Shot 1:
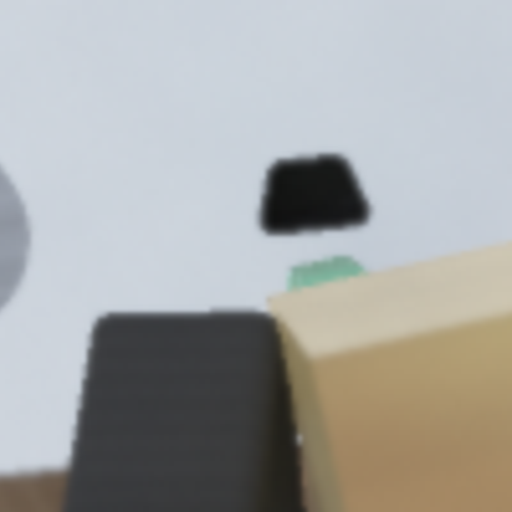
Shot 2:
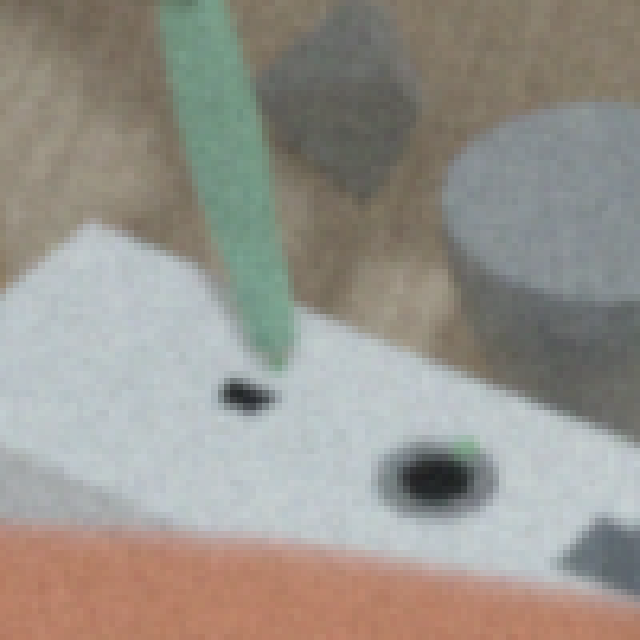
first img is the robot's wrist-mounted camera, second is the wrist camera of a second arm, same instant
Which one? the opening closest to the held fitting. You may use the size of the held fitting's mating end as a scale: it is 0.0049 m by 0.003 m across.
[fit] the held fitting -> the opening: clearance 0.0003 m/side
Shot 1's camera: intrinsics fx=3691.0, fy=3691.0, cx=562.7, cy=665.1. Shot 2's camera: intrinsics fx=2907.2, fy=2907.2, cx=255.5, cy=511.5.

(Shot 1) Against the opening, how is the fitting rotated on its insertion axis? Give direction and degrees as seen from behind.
Anticlockwise 6°

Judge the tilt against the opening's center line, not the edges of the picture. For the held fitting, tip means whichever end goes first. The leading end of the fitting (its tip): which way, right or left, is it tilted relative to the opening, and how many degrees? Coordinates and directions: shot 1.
Left, 5°

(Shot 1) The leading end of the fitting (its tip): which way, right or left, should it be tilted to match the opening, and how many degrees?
Right, 5°

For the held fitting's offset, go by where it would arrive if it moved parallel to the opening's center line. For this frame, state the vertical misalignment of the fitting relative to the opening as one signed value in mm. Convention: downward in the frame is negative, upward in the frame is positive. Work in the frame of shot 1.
-4 mm

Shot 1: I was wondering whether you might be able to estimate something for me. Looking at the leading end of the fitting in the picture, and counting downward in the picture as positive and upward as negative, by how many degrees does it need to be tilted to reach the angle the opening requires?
-6°

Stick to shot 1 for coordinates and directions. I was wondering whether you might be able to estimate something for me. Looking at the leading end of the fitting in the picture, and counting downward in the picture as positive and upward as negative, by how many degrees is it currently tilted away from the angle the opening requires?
+6°

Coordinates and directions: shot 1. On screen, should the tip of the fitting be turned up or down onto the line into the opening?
up

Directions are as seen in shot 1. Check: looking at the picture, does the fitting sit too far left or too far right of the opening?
Too far right

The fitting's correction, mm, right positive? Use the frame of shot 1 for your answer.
-1 mm
